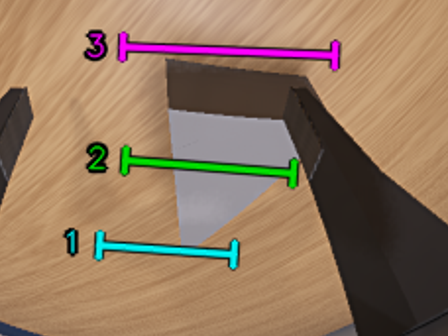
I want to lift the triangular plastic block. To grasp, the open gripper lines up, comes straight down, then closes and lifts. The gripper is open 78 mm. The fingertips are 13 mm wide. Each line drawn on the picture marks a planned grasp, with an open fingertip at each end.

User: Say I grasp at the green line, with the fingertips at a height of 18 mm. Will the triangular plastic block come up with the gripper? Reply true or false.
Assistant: true
